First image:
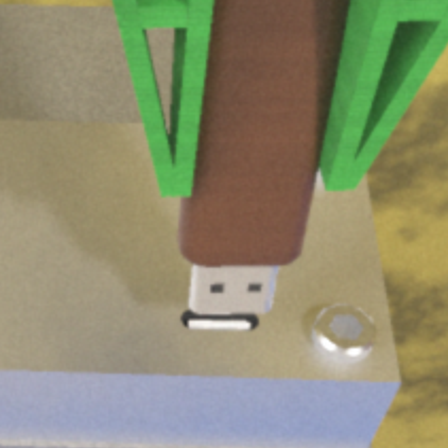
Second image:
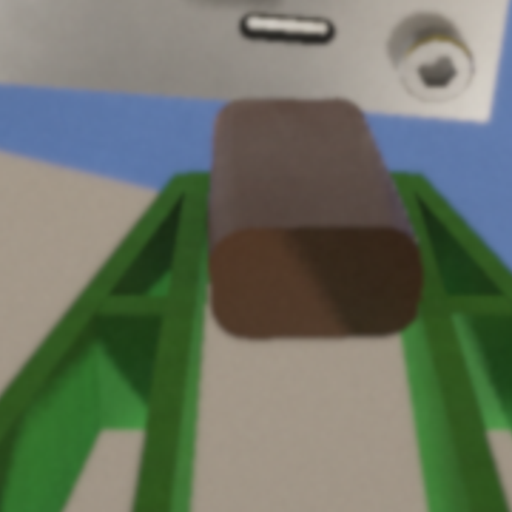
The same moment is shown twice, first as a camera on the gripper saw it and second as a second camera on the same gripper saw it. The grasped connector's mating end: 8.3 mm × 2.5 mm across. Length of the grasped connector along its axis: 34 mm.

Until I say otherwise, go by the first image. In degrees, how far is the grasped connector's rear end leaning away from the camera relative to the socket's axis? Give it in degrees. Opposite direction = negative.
15
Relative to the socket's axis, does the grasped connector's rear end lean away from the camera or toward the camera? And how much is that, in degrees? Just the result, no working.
15° away
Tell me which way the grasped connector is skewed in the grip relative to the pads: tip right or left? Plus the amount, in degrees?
2° left
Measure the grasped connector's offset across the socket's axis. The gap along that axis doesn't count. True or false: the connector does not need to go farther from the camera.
False
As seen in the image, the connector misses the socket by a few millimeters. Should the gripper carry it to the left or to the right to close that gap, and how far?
To the left, 0.8 mm
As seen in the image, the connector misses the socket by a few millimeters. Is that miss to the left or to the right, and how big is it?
To the right, 0.8 mm
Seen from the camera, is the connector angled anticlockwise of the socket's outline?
Yes
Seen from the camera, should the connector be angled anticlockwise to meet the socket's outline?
No
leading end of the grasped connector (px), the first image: (229, 307)
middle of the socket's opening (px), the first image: (219, 319)
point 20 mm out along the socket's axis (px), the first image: (243, 188)
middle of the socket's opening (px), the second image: (287, 29)
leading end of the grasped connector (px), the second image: (285, 111)
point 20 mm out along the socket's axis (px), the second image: (292, 156)
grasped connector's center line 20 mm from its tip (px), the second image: (300, 195)
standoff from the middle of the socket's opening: 0.0073 m
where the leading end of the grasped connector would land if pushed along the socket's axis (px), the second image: (284, 69)
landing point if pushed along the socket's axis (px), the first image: (221, 348)
